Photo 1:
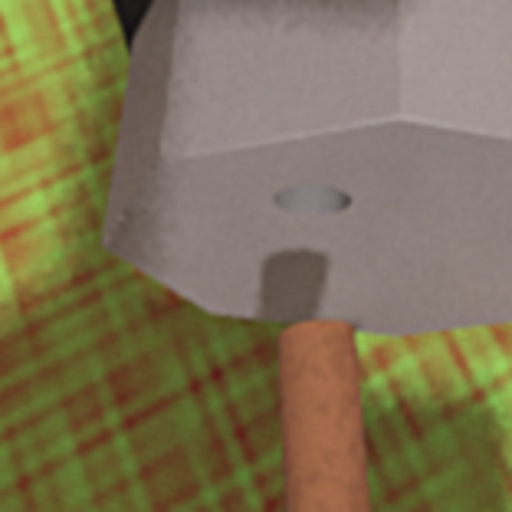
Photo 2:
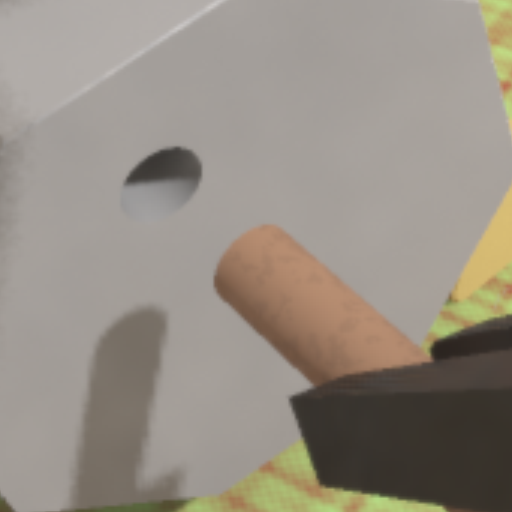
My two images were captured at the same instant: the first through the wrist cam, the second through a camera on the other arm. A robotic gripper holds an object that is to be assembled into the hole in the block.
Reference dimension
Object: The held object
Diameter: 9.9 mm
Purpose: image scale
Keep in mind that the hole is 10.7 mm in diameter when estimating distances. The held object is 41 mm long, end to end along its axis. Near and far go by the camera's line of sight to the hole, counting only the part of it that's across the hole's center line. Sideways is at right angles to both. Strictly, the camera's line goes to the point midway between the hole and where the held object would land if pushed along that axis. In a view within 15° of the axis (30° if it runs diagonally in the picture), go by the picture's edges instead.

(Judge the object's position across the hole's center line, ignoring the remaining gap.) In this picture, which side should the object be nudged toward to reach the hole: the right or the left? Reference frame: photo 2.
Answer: It should be nudged toward the left.
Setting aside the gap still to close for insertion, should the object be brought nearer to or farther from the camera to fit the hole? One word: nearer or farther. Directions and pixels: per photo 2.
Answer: farther
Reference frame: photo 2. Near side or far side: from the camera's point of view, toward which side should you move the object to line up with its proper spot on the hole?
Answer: Far side
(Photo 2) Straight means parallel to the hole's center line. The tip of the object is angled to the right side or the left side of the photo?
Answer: It is angled to the left side.
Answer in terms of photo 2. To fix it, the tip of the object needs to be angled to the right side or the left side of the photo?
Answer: It needs to be angled to the right side.
